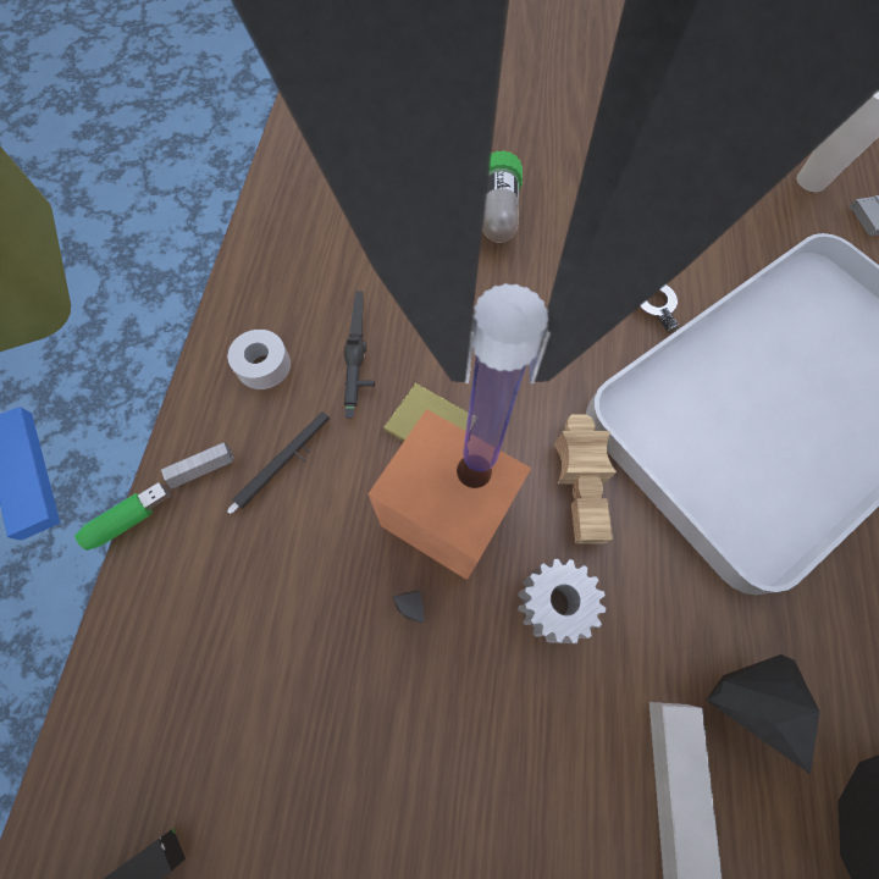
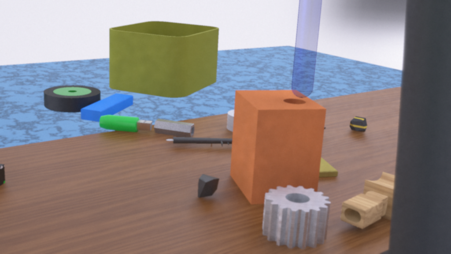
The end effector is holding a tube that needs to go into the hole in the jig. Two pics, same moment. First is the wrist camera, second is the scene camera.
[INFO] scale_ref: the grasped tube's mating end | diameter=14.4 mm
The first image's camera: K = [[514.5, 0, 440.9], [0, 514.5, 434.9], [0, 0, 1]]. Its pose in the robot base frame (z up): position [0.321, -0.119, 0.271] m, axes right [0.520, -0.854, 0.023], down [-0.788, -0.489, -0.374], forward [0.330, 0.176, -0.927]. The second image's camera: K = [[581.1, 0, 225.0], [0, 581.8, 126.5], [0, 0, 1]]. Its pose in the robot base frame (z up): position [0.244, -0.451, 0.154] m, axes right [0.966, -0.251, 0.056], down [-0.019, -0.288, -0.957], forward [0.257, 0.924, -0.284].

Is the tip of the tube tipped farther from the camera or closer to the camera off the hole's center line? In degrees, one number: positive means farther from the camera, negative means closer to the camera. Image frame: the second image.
-1
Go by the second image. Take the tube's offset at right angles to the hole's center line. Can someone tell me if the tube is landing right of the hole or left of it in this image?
It's landing right of it.
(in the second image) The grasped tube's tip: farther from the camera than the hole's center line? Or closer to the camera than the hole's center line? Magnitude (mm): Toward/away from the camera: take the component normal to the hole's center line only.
2.3 mm farther
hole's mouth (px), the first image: (474, 471)
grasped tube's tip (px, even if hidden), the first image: (479, 459)
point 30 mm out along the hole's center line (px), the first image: (481, 446)
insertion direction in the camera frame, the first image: [-0.02, 0.37, 0.93]
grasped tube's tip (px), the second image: (301, 97)
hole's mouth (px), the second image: (294, 101)
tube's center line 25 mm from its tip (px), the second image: (304, 60)
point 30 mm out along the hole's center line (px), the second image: (298, 56)
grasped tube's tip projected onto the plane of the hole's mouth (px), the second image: (300, 101)
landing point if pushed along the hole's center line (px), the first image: (478, 461)
